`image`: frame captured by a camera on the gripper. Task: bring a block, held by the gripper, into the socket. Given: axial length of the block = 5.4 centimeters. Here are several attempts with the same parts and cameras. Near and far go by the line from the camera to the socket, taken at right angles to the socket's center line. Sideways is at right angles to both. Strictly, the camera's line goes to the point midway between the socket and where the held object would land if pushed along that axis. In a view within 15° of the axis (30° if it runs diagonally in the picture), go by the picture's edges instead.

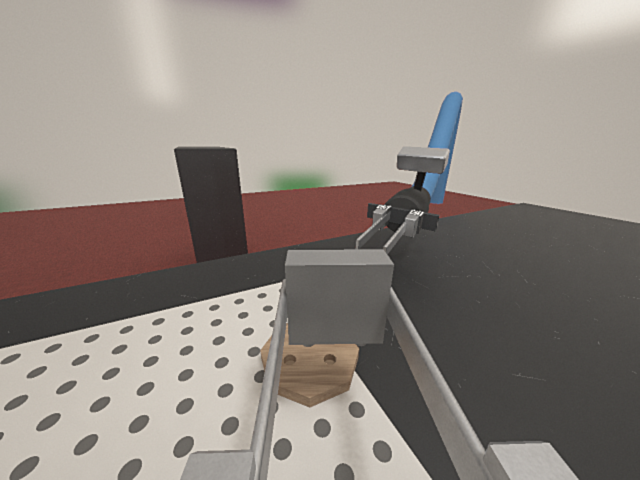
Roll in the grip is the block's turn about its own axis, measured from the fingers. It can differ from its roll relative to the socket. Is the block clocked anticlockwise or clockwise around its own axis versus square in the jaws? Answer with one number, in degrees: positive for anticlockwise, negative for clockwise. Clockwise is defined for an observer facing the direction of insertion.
0.0
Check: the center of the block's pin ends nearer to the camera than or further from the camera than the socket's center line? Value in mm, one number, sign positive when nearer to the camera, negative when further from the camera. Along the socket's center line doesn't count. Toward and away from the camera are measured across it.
24.8
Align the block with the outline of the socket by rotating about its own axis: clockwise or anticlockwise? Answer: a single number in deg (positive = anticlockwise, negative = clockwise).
-0.3
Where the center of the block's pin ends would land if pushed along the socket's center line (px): (331, 392)

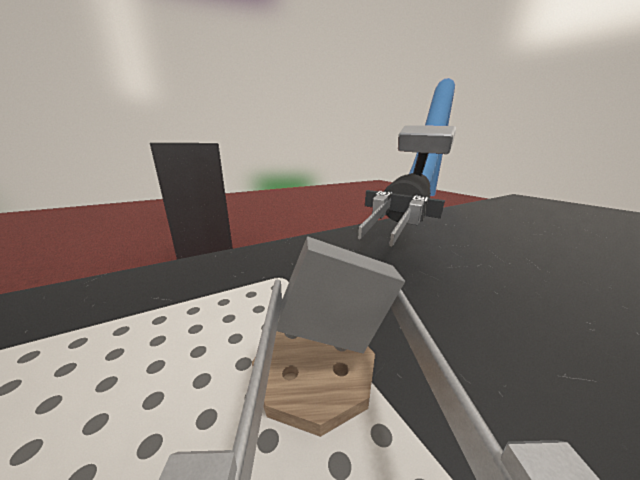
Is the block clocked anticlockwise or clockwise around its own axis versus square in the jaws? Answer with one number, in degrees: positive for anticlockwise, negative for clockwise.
2.3
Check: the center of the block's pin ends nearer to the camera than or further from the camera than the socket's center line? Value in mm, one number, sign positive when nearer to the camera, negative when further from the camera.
-3.1
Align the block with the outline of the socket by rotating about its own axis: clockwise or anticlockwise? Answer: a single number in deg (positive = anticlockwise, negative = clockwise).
1.2
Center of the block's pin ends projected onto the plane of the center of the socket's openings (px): (315, 366)

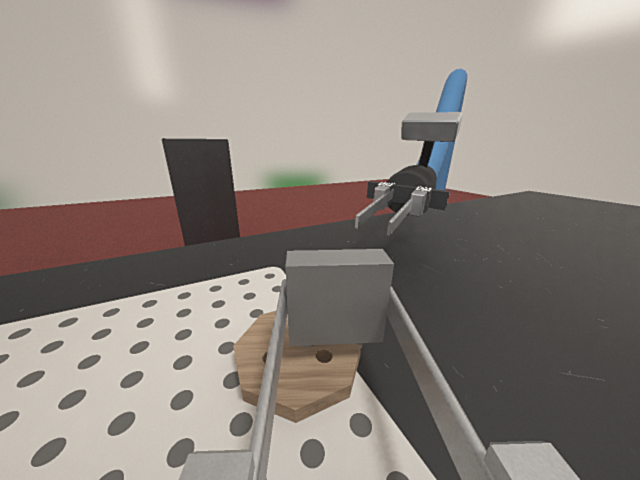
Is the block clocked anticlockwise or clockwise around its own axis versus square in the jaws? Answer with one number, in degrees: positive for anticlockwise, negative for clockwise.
2.0
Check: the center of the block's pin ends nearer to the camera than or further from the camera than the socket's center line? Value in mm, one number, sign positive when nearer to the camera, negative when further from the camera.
-5.7
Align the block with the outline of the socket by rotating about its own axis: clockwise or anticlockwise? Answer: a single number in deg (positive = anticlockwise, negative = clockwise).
-1.5
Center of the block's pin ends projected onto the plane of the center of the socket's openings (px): (333, 348)

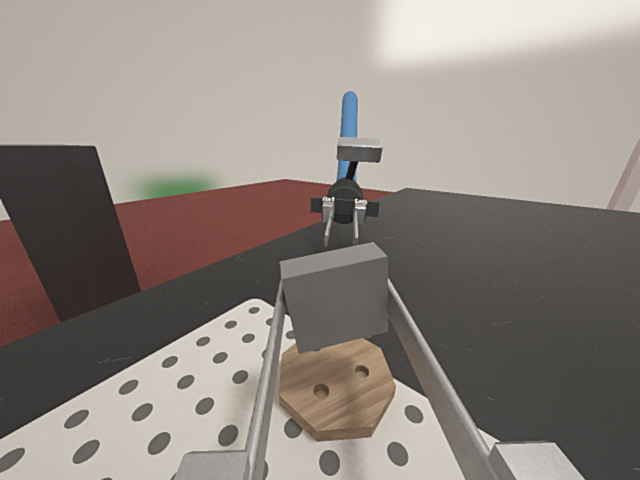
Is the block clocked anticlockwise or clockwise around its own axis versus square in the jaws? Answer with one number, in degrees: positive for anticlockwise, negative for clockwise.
9.2
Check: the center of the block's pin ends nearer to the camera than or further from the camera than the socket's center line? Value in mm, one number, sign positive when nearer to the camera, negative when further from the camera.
-1.7
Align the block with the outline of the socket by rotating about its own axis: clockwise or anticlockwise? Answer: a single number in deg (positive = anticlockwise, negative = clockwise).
16.2
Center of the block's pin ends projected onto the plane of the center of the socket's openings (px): (339, 377)

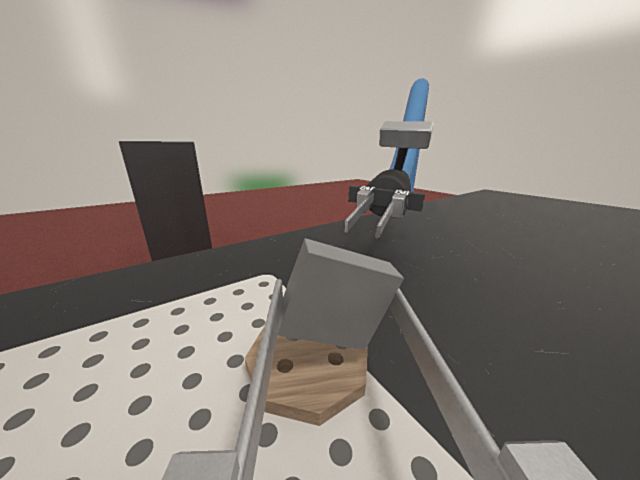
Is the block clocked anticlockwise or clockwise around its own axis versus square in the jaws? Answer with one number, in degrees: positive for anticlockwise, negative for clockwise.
7.2
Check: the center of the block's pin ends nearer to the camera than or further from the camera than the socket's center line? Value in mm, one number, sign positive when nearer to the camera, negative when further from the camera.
-1.9
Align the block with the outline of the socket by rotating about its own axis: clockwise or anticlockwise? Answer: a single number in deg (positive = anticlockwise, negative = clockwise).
1.1
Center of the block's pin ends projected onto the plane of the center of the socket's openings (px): (316, 359)

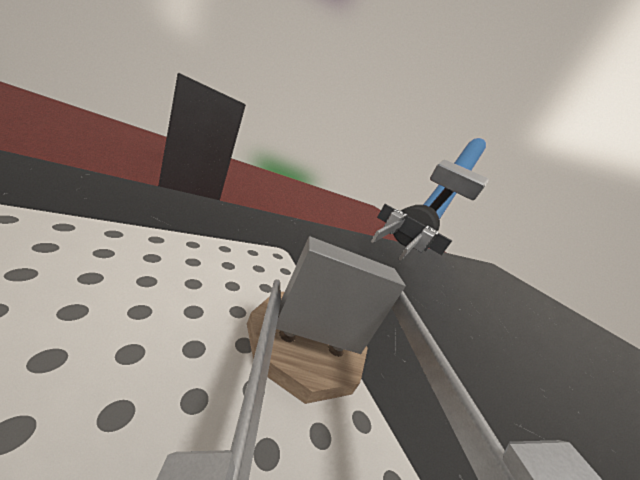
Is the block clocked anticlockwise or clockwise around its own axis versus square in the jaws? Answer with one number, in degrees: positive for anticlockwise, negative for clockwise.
-0.1
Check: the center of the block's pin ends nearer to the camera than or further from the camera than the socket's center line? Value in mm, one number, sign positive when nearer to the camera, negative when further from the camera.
-0.4
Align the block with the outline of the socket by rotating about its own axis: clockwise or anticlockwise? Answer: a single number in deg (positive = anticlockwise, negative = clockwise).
0.0
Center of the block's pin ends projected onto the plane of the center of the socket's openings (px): (312, 341)

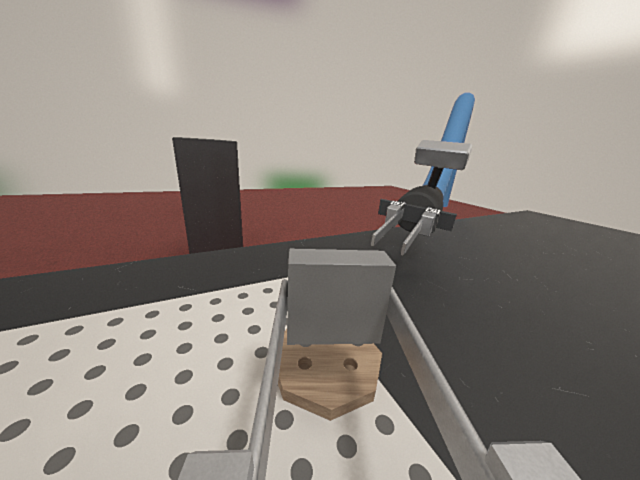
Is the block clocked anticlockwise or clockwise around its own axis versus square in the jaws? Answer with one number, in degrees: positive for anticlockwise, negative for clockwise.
2.7
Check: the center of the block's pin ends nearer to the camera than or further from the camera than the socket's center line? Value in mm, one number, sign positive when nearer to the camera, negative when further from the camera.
8.3
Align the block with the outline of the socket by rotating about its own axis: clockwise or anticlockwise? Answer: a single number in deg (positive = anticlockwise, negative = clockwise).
-2.7
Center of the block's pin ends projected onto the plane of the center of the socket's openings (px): (327, 375)

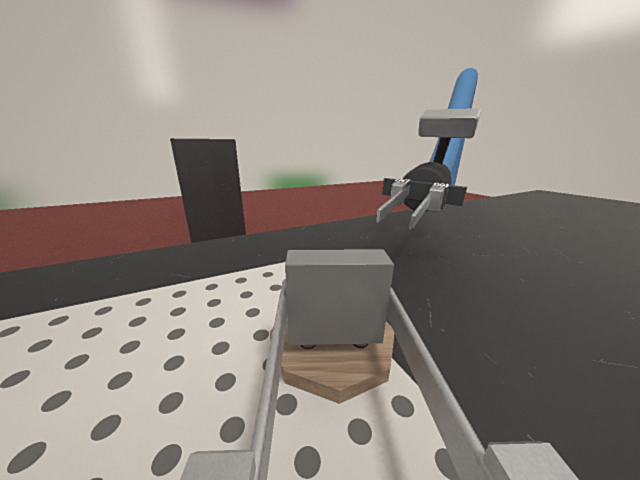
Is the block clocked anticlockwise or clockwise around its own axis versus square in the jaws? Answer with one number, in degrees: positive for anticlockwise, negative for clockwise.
0.0
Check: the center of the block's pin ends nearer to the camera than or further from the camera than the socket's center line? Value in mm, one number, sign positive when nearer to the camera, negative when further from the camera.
0.0
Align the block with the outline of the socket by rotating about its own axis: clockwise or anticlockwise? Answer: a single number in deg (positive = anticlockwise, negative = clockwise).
0.0
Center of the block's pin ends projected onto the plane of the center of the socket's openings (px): (334, 342)
